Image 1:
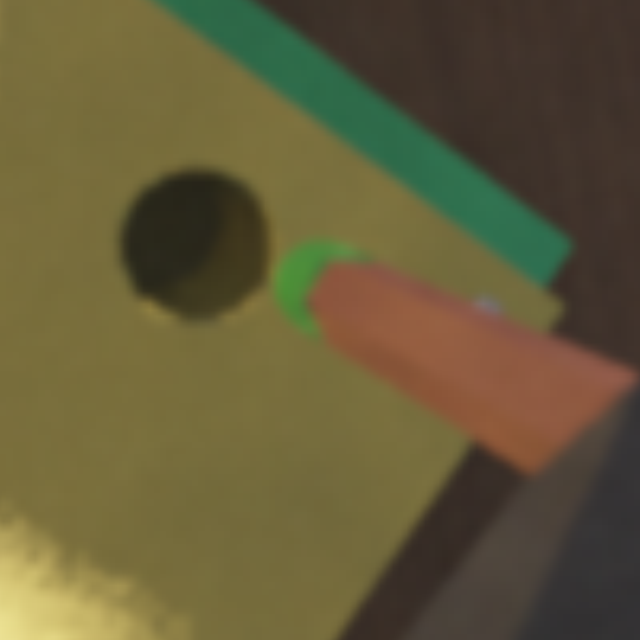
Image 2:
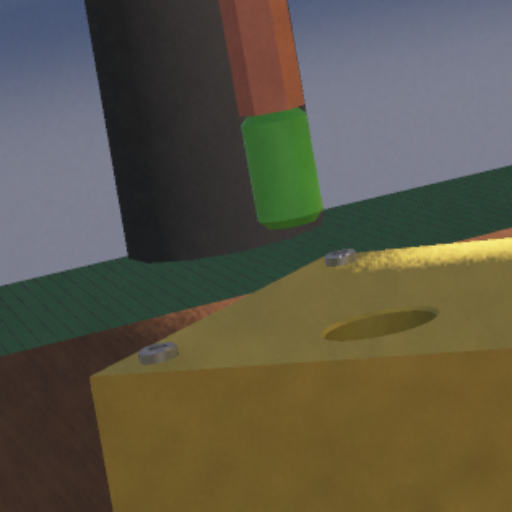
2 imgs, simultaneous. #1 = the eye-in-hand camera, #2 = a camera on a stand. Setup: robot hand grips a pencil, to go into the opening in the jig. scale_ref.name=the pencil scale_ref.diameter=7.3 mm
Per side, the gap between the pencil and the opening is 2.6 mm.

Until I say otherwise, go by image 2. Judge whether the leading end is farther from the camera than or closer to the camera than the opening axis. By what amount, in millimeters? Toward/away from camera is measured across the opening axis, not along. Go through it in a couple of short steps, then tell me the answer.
Leading end at (292, 223), opening at (379, 323)
Gap along the axis ≈ 12.4 mm
Pushed straight in, it lands at (311, 334)
Its miss has a component of 2.6 px farther from the camera
Scale that way ≈ 1.94 px/mm
Offset = 2.6 / 1.94 = 1.3 mm
Answer: Farther, 1.3 mm
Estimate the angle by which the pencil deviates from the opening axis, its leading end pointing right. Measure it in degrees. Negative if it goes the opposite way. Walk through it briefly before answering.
Leading end at (292, 223)
20 mm back along its center line: (260, 44)
If it were straight, that would be at (260, 44)
The difference has a component of 0.0 px left
At about 9.16 px/mm, that's 0.0 / 9.16 = 0.0 mm
Its tail end leans asin(0.0 / 20) = 0° that way
Answer: 0
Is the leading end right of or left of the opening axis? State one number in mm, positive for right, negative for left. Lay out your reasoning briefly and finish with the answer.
Leading end at (292, 223), opening at (379, 323)
Gap along the axis ≈ 12.4 mm
Pushed straight in, it lands at (311, 334)
Its miss has a component of 68.9 px left
Scale that way ≈ 9.14 px/mm
Offset = 68.9 / 9.14 = 7.5 mm
Answer: -7.5
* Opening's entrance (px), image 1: (198, 246)
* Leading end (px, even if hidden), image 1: (317, 285)
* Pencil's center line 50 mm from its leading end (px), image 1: (489, 375)
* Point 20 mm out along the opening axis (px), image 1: (240, 270)
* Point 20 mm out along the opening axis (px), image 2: (348, 144)
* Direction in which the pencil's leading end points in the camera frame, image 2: [0.17, 0.98, 0.00]
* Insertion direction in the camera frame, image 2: [0.17, 0.98, 0.00]
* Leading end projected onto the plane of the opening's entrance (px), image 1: (287, 269)
